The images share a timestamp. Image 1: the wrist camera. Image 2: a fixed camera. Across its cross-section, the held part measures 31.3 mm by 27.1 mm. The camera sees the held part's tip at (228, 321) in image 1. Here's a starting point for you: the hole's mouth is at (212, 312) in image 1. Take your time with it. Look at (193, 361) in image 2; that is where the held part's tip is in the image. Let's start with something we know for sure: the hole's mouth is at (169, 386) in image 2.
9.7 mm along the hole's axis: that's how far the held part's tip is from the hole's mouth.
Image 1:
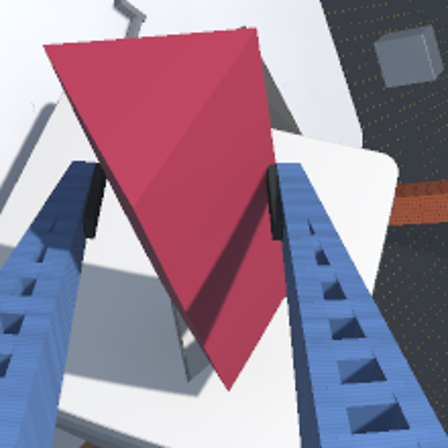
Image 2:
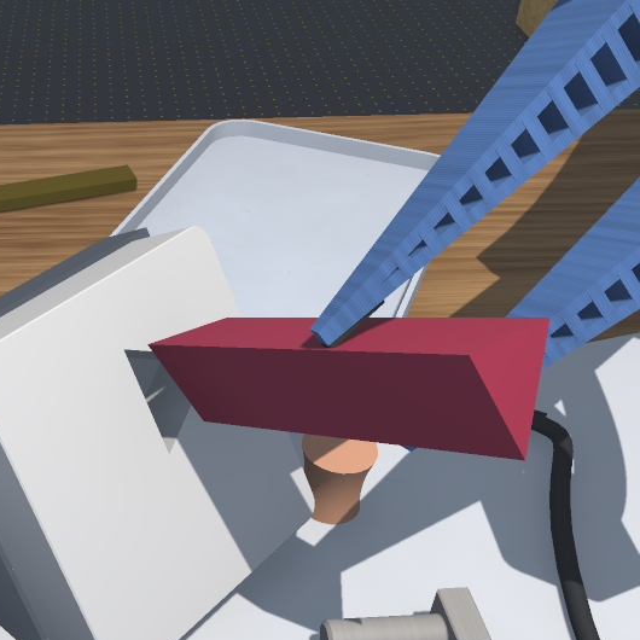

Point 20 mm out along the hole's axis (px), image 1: (207, 287)
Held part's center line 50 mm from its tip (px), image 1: (195, 235)
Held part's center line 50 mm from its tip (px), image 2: (335, 368)
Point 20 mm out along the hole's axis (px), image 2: (217, 384)
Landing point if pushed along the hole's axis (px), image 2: (170, 362)
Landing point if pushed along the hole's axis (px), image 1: (230, 331)

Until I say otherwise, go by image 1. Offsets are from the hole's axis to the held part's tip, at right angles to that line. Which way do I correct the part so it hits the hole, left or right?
left

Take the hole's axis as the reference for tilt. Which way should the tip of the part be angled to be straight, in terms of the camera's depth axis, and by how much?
Away from the camera, 3°

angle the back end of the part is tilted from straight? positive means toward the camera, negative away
-3°

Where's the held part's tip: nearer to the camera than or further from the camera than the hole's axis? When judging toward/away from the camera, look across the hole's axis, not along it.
Nearer

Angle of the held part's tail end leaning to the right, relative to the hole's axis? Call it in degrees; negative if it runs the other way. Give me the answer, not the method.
-4

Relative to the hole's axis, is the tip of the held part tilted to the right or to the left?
Right

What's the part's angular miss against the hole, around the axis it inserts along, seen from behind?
18 degrees counterclockwise

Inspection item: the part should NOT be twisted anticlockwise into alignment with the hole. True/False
True

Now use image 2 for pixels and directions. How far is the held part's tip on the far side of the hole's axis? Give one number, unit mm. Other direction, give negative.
1
